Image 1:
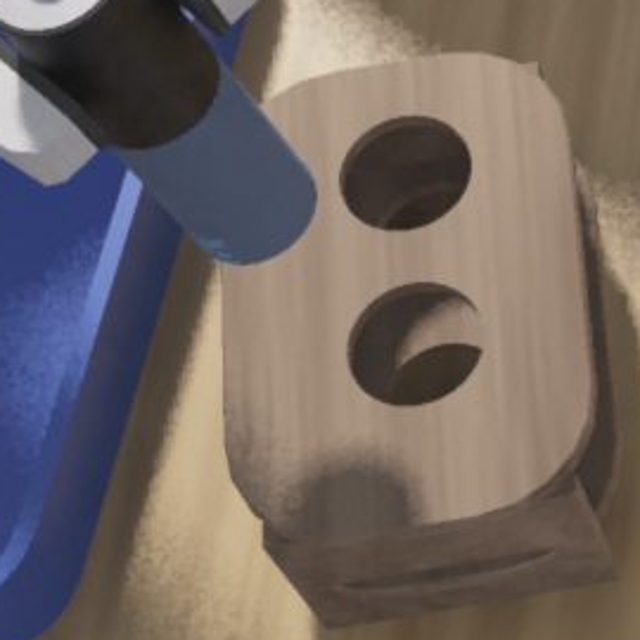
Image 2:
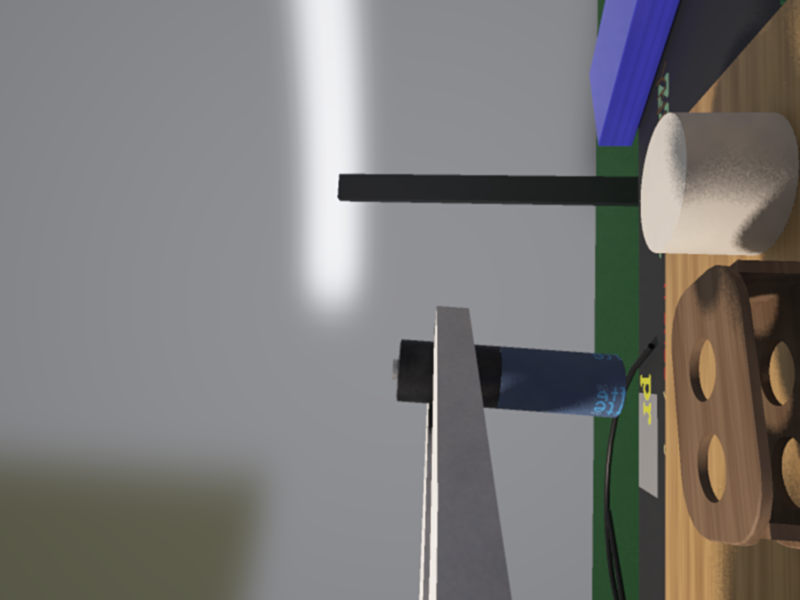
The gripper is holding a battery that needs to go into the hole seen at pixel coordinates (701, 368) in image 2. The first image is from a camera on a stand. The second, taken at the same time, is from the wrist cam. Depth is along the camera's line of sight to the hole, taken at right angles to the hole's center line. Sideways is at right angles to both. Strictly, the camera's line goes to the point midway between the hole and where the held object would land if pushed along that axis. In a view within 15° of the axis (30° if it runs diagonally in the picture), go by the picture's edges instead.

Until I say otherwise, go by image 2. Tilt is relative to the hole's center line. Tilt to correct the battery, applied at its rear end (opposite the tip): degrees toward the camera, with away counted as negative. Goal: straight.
-6°
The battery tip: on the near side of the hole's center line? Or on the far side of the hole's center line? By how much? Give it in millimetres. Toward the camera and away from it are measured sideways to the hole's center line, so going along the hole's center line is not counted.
near side, 13.2 mm
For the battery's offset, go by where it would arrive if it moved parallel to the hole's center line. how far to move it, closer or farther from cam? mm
farther, 13.2 mm
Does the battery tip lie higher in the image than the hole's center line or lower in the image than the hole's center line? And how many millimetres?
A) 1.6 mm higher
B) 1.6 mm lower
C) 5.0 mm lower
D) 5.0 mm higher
C
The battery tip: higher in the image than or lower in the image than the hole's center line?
lower
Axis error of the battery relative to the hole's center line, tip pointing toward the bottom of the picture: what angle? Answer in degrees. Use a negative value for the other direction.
+1
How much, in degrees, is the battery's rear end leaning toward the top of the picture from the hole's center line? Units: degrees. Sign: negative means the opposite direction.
+1
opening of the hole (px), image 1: x=415, y=343
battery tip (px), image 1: x=256, y=208
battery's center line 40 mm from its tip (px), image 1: x=98, y=25
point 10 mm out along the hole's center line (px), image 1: x=395, y=306
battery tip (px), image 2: x=616, y=385
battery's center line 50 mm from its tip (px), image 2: x=398, y=369
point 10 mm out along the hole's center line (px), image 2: x=659, y=366
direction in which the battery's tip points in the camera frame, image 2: [1.00, 0.07, -0.02]
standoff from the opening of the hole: 23.6 mm
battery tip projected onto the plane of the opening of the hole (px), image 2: x=725, y=391
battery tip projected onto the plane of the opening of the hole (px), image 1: x=312, y=301
